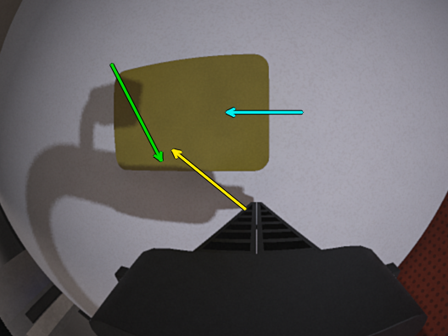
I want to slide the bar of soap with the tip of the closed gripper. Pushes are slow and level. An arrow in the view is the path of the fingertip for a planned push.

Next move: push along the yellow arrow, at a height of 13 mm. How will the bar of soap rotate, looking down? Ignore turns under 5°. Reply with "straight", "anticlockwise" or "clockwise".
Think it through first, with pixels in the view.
The push goes from (244, 208) to (173, 150).
In the view, it goes mostly left.
The center of mass is at (187, 115).
The push's line passes below the center of mass.
Pushing left, below the center of mass, turns it clockwise.
Answer: clockwise
